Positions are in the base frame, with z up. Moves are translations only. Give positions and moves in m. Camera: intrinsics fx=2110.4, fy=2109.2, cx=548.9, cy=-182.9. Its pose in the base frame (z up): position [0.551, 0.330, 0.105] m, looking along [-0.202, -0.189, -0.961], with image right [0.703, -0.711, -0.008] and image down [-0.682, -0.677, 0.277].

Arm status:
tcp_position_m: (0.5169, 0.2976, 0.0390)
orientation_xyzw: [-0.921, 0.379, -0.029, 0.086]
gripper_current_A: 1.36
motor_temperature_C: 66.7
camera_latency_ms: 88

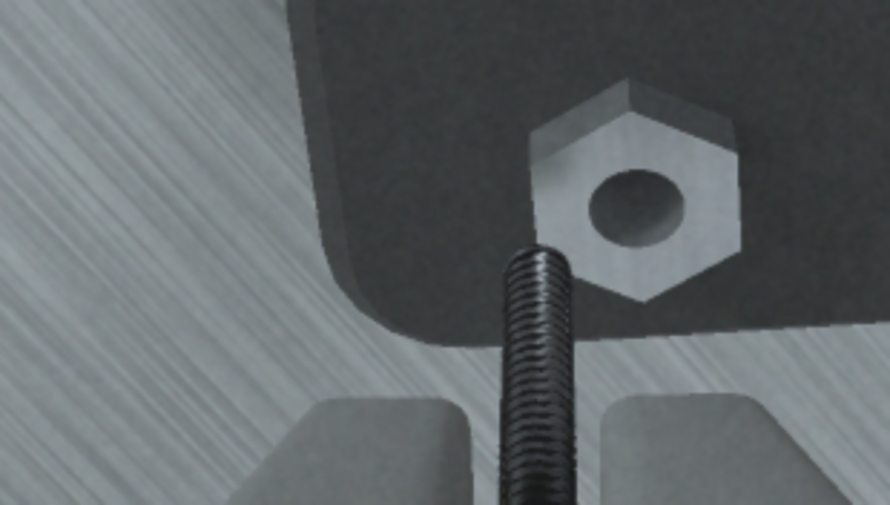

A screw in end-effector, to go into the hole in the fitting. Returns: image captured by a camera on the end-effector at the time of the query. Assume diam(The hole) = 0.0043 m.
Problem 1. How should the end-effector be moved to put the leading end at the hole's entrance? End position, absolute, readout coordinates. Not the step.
(0.5206, 0.2952, 0.0352)

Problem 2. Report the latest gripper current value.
1.36 A
